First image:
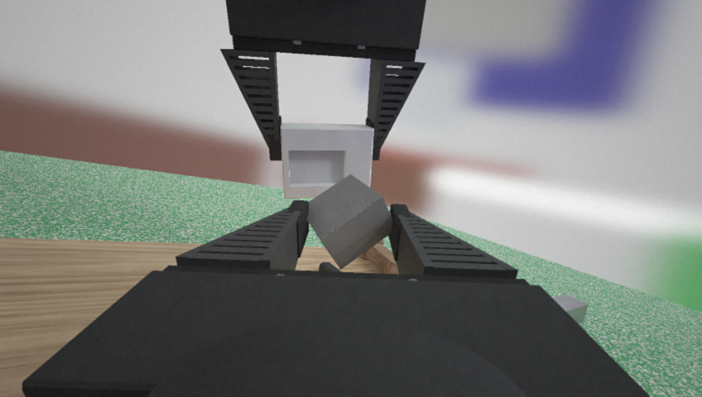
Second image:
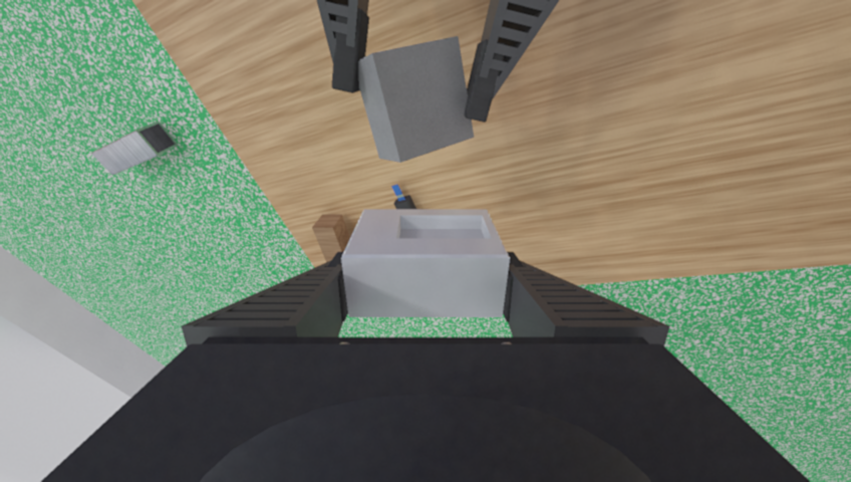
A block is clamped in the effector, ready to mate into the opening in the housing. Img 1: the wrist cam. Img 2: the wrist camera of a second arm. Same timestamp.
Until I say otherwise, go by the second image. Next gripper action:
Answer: Swing the block's back end 13° to the right, pivoting on its leading end. Twist it 30° clockwise, as seen from its back end. Move the block 6.8 mm to the right and 12.7 mm toward the viewer. Then slide it straight in.
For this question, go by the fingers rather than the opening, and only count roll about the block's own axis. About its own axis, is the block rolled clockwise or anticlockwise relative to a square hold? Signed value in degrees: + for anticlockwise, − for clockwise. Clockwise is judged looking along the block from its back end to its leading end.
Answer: 29
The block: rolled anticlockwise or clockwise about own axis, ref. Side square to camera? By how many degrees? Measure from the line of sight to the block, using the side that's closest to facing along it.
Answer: 27° anticlockwise
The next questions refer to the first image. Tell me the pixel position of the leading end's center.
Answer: (333, 204)
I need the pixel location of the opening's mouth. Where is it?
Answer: (317, 168)
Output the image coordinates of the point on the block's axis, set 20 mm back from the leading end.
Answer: (348, 220)
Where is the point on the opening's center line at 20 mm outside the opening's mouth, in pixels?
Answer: (320, 178)
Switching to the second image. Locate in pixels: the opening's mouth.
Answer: (442, 226)
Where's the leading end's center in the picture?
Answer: (425, 148)
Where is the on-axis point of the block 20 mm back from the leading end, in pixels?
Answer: (413, 93)
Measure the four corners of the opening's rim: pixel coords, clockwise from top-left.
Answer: (400, 215), (482, 215), (491, 238), (396, 238)
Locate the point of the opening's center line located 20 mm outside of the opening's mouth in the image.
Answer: (443, 175)
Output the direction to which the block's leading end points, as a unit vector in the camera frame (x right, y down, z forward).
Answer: [0.22, 0.88, 0.42]
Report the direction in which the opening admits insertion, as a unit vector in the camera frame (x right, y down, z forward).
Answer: [0.00, 0.90, 0.44]
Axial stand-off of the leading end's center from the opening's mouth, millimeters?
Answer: 27.4 mm
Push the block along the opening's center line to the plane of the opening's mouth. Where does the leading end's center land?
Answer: (425, 213)
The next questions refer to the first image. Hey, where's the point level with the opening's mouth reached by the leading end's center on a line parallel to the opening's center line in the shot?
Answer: (328, 188)
